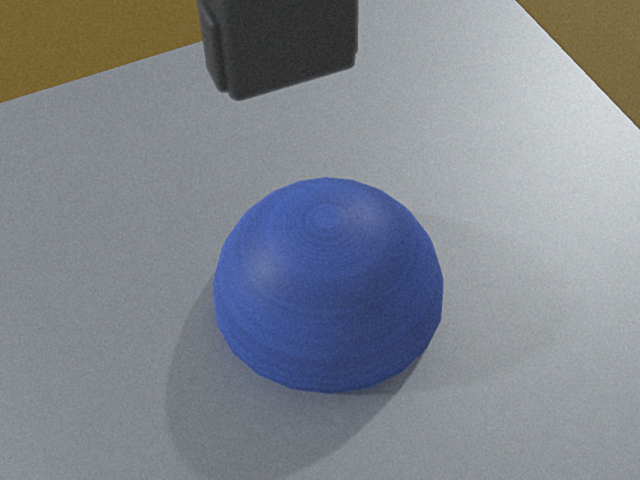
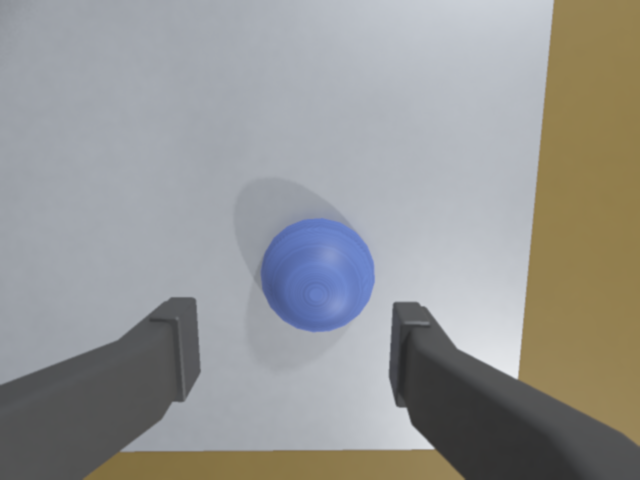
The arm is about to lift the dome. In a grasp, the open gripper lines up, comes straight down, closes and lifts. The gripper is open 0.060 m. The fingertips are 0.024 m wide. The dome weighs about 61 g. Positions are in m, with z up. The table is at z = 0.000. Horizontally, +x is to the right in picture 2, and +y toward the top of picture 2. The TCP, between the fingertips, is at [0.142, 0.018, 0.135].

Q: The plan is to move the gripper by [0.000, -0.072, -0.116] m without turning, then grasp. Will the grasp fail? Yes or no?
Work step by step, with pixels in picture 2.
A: Open fingertips: [263, 354] and [358, 357]
Their height above the table: 0.018 m
Way in: clear.
Between the pads: nothing. They close 0.005 m to the side of it.
Answer: Yes

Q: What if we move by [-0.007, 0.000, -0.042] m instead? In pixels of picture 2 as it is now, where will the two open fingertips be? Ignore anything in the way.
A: [213, 289] and [358, 292]

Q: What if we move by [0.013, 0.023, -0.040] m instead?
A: [259, 237] and [411, 240]

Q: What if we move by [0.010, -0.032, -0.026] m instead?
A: [250, 379] and [403, 383]

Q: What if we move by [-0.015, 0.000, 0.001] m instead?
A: [152, 336] and [343, 340]

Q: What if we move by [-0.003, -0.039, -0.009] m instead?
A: [206, 424] and [373, 428]

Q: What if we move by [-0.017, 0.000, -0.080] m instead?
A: [214, 262] and [333, 264]

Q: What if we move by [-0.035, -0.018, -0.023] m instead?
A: [130, 350] and [288, 353]
